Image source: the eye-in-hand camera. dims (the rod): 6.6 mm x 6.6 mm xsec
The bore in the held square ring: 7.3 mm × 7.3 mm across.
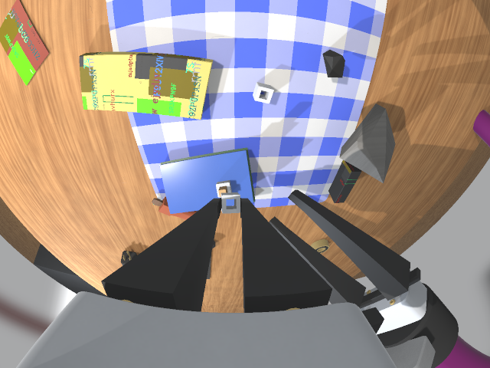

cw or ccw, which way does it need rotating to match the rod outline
ccw
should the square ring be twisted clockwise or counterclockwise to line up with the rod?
counterclockwise
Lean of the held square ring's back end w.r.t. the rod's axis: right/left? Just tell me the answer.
Right
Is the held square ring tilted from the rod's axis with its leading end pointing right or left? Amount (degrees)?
9° left
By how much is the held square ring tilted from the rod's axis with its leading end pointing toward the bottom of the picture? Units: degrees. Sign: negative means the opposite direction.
6
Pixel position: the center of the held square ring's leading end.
(229, 201)
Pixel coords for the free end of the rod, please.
(222, 193)
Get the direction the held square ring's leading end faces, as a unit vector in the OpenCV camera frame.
[-0.18, -0.10, 0.98]
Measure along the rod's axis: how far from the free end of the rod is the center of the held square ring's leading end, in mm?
Can't tell exactly when looking along the axis: probably 23 to 43 mm. A side view would help.
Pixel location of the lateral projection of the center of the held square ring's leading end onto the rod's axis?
(219, 201)
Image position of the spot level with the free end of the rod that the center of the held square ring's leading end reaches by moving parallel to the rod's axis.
(231, 192)
